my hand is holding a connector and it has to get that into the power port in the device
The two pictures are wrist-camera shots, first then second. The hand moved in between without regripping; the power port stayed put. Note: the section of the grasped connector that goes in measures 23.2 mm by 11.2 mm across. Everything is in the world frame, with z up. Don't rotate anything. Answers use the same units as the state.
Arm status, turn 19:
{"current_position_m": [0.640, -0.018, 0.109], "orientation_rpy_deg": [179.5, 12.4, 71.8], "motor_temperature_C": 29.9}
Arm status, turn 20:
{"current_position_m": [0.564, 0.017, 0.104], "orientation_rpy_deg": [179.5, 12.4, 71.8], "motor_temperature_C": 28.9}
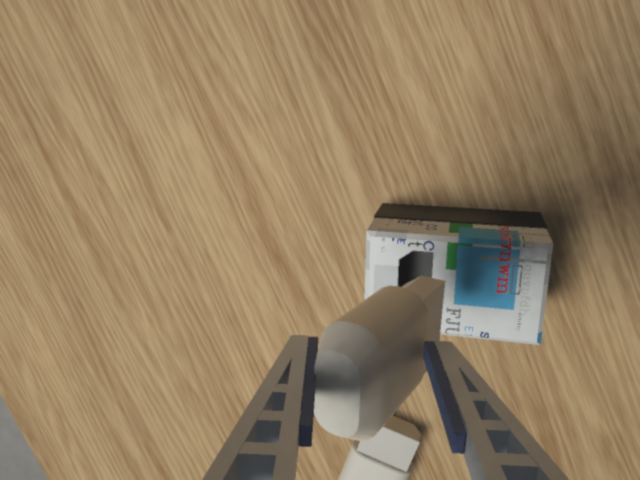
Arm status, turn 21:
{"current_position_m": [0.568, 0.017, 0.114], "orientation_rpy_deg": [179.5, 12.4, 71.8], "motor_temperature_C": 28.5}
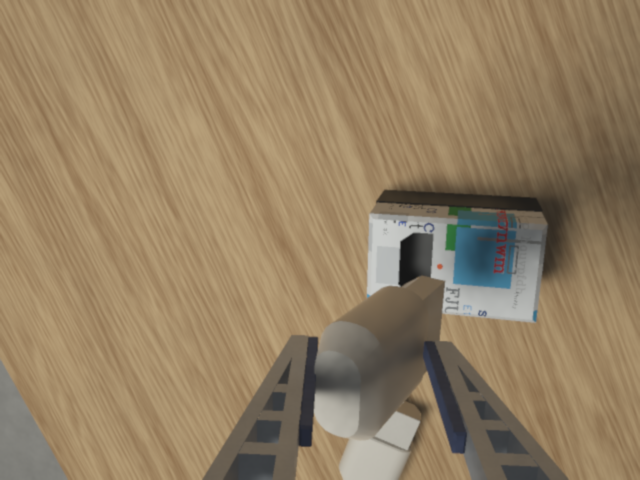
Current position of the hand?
[0.568, 0.017, 0.114]

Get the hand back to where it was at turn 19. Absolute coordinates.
[0.640, -0.018, 0.109]

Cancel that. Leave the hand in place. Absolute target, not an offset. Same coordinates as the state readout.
[0.568, 0.017, 0.114]
